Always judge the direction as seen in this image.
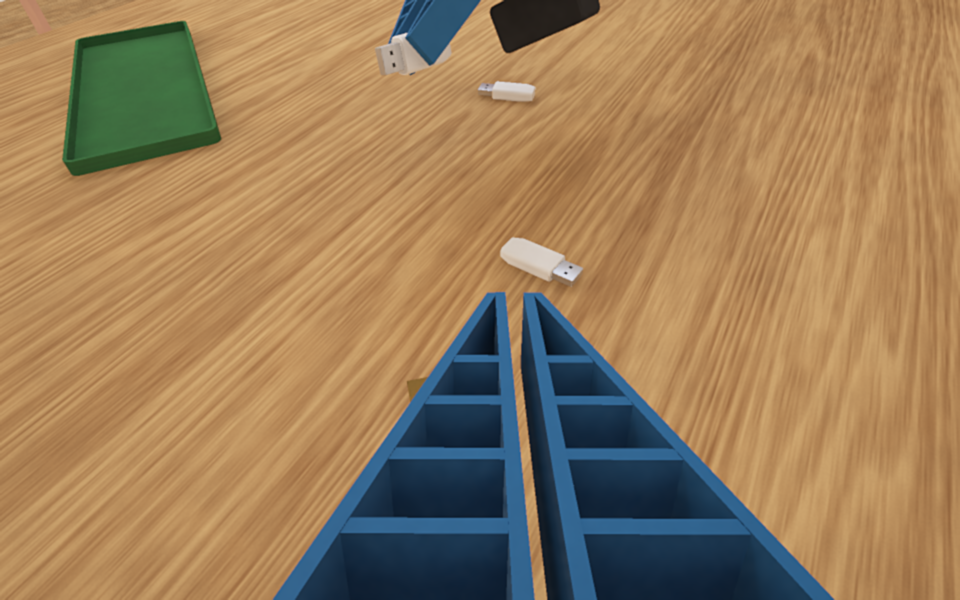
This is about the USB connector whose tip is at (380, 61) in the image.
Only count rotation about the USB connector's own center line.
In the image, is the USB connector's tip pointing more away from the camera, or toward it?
Toward

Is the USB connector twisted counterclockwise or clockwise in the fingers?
Clockwise
